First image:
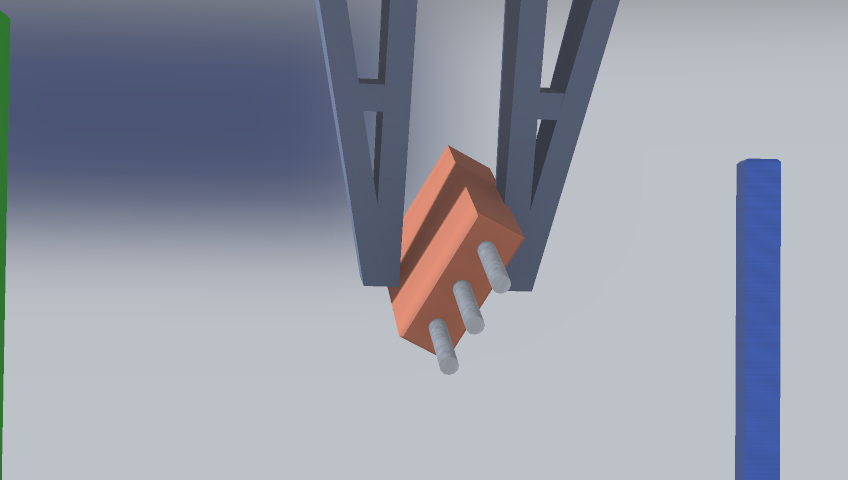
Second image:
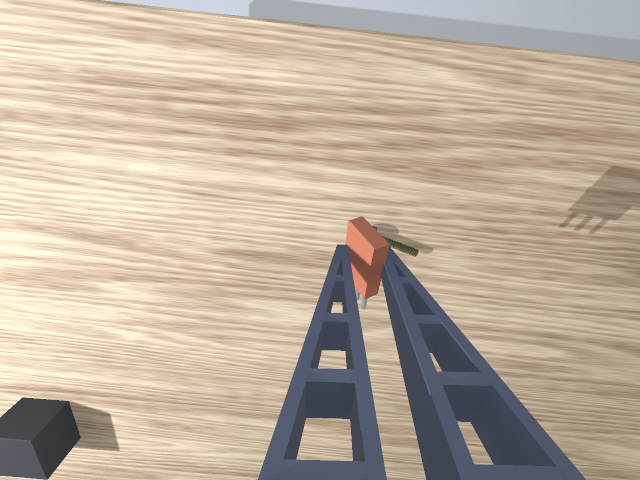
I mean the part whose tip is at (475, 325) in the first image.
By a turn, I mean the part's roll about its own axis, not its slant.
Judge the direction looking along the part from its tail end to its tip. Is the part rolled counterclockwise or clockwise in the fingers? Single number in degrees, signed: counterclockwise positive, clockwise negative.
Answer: +26.6

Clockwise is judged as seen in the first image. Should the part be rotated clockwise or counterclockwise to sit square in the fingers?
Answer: counterclockwise

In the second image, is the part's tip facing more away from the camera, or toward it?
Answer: away
